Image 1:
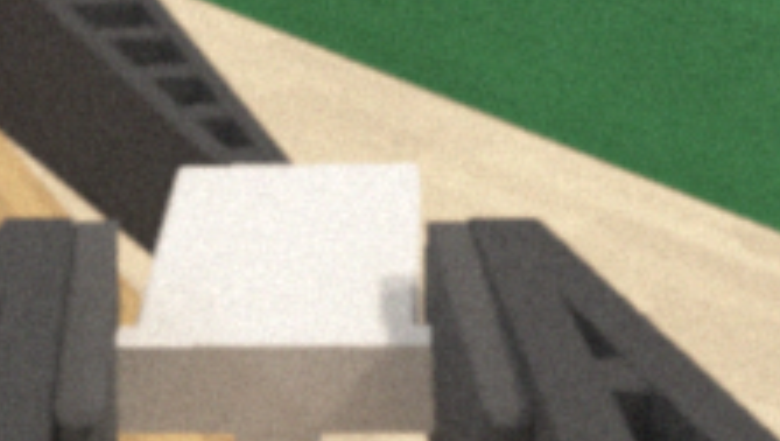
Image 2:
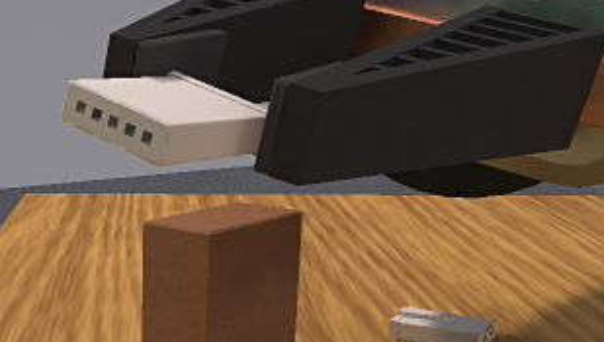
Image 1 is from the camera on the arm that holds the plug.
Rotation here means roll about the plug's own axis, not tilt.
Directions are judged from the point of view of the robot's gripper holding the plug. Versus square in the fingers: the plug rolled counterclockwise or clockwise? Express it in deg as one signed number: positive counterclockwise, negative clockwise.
4
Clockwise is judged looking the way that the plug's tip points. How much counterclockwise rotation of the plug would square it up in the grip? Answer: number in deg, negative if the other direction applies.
-4
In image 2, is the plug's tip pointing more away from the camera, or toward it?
Toward
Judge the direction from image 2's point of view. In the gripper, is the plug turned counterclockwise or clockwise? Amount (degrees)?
Clockwise, 4°
